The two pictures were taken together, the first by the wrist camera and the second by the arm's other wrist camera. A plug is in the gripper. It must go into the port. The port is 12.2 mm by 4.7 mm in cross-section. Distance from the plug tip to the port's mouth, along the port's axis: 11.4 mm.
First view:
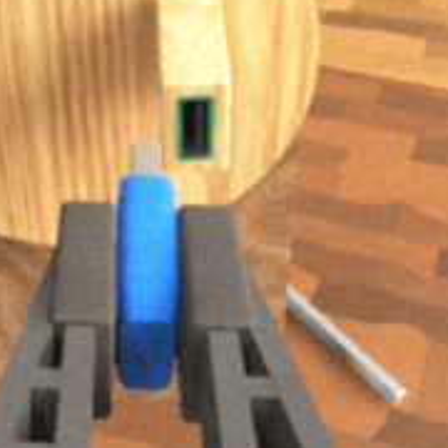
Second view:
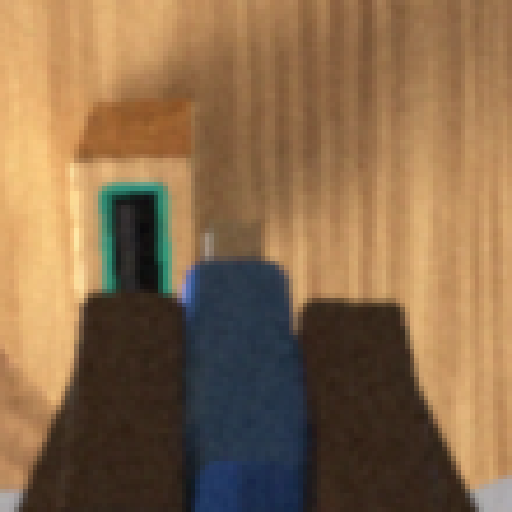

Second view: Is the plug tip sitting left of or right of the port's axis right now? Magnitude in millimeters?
Right, 8.8 mm
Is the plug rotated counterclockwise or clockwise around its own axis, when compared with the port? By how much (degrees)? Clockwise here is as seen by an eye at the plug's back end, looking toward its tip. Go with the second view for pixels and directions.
Clockwise, 5°
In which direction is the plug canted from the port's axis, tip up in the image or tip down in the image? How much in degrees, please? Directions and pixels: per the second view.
Up, 8°
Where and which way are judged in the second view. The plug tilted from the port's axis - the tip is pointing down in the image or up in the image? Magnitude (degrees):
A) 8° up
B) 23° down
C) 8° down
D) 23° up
A
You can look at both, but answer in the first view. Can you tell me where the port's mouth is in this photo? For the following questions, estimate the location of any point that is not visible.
[194, 128]
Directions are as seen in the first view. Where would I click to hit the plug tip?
[144, 172]
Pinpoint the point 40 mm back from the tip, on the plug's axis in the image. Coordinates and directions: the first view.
[146, 332]
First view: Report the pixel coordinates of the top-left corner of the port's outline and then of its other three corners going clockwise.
[180, 100], [209, 99], [208, 156], [181, 157]
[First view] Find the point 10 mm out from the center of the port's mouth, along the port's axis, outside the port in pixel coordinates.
[197, 165]
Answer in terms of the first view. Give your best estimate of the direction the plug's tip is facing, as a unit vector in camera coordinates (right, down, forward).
[0.06, -0.58, 0.81]
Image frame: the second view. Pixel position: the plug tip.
[231, 281]
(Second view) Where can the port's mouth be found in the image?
[136, 254]
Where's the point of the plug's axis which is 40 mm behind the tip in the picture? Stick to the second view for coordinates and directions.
[244, 504]
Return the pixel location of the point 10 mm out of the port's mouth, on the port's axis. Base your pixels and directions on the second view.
[132, 281]
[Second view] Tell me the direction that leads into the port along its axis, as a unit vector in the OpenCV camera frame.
[0.05, -0.30, 0.95]
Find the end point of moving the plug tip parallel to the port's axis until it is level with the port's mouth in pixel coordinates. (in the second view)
[229, 251]
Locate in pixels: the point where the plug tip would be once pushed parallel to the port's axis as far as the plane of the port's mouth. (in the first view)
[143, 130]
